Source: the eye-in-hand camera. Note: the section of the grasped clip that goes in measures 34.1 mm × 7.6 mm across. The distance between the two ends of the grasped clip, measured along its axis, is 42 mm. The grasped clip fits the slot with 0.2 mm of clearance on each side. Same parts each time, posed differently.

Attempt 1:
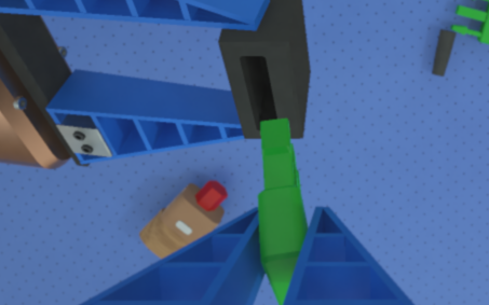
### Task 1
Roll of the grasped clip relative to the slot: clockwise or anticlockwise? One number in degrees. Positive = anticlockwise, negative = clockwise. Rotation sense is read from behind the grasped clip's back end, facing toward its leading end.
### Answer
0

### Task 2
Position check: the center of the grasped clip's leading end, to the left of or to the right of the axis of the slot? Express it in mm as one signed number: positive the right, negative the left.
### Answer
9

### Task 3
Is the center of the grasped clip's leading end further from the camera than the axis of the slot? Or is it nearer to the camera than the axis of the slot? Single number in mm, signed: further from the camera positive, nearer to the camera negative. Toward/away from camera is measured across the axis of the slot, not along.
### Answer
-3

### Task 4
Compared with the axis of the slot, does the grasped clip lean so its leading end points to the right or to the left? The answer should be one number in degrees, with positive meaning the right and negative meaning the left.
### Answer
-11

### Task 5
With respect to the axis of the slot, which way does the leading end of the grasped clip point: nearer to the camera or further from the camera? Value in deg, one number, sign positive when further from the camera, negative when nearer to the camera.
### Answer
-4
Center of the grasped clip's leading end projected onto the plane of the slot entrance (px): (289, 94)

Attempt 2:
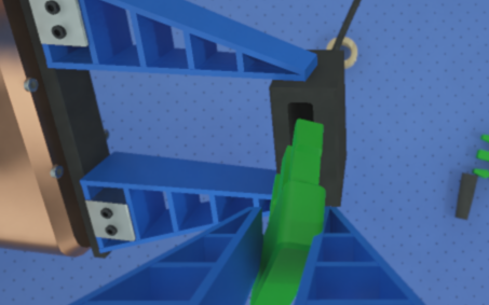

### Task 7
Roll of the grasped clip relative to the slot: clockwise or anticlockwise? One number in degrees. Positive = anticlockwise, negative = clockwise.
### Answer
-20

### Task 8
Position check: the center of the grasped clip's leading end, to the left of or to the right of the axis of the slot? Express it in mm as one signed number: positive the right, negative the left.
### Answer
-1

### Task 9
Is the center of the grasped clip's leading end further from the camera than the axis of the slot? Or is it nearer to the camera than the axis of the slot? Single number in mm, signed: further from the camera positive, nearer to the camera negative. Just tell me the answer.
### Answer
-6

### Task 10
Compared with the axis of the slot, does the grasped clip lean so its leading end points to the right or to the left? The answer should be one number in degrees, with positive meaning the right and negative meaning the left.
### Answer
-7

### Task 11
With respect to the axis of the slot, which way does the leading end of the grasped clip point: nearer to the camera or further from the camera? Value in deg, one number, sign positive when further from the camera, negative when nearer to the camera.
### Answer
-20
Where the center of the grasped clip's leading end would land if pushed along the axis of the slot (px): (302, 135)

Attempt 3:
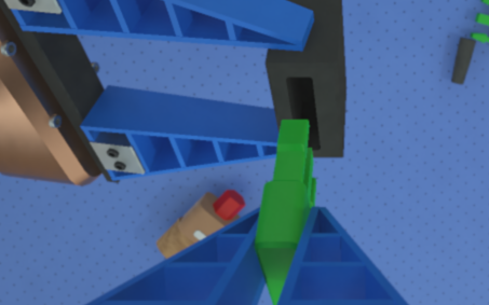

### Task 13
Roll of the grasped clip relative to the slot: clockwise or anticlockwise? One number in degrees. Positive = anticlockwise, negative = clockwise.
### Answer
0

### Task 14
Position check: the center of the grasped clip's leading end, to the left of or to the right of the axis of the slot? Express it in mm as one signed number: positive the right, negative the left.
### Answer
0

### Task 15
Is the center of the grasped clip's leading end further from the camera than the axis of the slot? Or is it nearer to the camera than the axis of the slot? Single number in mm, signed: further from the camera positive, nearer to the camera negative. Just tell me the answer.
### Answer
0

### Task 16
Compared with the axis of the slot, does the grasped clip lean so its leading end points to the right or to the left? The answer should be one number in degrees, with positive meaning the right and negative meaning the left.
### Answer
0

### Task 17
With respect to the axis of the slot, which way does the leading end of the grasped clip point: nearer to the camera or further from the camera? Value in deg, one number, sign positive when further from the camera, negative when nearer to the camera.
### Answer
0
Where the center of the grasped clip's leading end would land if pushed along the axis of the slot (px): (304, 116)

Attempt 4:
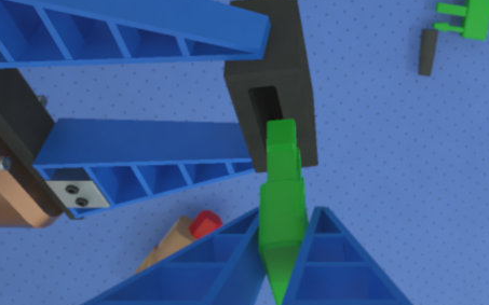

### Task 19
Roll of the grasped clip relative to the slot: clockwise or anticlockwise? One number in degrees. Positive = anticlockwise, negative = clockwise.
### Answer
-2

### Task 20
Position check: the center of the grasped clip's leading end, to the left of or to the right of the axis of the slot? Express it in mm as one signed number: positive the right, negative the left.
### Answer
4

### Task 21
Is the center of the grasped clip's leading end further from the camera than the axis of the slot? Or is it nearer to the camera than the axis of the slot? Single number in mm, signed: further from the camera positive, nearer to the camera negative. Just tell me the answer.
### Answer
4

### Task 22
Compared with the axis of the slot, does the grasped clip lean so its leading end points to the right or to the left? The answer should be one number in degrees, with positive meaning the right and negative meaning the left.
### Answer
0

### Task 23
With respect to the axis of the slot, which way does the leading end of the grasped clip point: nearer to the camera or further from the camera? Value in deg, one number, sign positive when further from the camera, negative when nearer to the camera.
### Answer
0
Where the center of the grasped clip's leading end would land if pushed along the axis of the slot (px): (286, 135)

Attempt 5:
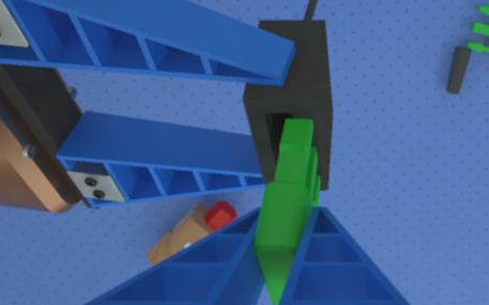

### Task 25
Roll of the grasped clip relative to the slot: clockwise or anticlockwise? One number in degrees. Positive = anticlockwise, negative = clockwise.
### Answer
0

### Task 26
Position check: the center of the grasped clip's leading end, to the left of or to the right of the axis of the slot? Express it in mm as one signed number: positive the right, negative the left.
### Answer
6

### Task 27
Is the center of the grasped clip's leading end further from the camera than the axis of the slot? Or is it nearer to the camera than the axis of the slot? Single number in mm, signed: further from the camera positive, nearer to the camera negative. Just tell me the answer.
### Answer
-4

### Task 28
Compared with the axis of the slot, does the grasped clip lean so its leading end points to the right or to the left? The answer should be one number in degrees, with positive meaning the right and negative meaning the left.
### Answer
2

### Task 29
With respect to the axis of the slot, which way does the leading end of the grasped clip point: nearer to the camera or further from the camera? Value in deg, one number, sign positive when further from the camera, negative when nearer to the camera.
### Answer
-1
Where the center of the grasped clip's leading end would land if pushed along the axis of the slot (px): (304, 145)

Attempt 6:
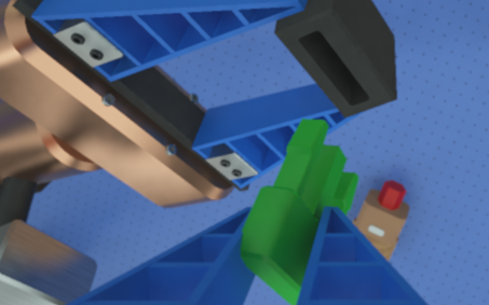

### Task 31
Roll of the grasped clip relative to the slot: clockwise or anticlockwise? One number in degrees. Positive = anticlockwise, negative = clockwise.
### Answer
-12

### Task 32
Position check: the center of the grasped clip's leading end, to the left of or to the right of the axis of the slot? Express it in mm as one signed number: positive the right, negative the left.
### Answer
0

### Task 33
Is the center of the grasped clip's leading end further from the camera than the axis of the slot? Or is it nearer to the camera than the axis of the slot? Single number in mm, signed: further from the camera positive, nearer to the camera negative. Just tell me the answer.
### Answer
2

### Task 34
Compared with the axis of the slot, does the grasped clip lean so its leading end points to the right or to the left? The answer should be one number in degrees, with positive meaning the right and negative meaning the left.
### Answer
15

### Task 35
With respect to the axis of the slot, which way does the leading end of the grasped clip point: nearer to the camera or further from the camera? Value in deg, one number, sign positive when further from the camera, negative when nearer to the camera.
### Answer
-10
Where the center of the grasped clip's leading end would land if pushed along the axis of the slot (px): (336, 75)
